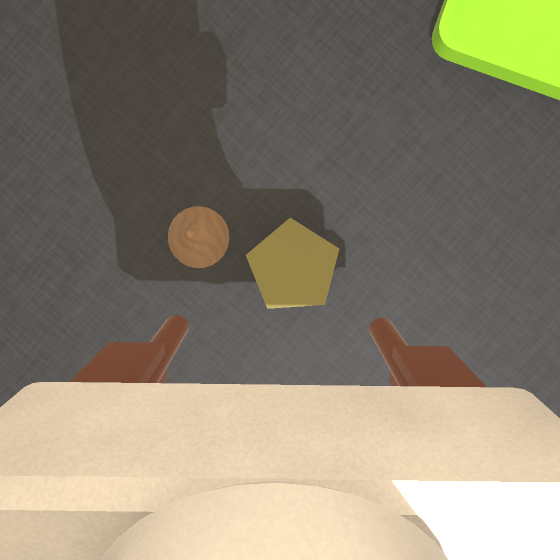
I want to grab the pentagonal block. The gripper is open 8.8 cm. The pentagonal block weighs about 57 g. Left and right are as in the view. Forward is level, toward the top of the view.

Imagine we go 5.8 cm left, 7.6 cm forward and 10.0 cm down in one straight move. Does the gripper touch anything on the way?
Yes.
